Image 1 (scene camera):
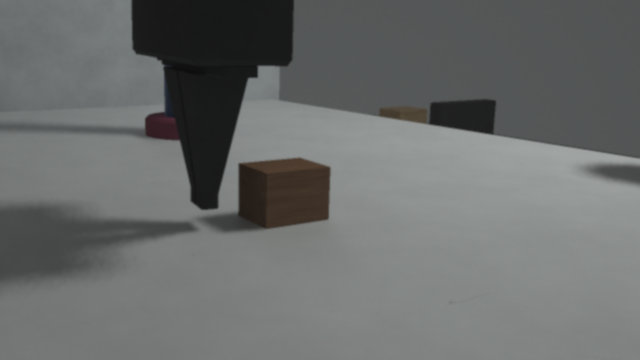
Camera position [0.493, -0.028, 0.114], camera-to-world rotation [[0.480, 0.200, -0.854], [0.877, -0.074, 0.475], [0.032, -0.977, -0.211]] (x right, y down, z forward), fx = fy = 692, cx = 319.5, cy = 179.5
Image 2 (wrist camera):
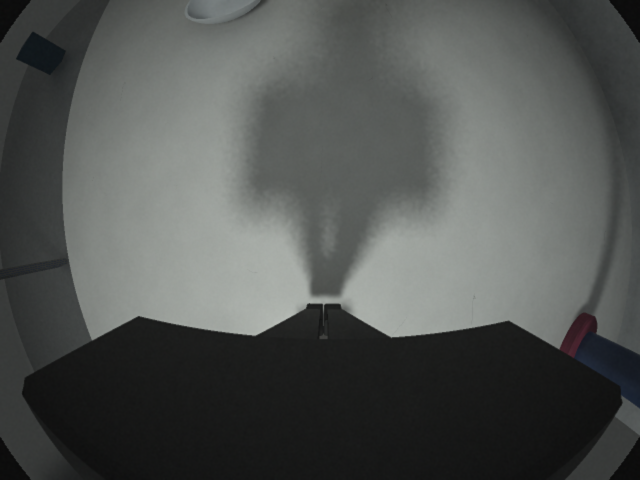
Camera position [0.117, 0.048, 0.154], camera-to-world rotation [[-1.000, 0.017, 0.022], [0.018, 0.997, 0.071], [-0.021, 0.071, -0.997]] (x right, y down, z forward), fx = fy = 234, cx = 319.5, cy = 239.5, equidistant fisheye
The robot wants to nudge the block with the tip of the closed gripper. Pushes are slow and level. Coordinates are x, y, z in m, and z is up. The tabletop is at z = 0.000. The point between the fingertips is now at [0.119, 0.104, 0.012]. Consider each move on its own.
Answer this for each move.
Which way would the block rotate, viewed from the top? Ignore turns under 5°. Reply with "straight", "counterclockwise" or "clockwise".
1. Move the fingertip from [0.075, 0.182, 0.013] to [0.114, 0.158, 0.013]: clockwise
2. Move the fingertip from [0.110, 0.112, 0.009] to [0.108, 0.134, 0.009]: clockwise
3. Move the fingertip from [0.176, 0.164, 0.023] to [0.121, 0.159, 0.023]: counterclockwise
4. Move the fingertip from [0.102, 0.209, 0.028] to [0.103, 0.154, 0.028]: counterclockwise
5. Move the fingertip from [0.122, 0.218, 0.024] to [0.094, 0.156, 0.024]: counterclockwise
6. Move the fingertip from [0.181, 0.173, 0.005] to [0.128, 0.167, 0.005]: counterclockwise
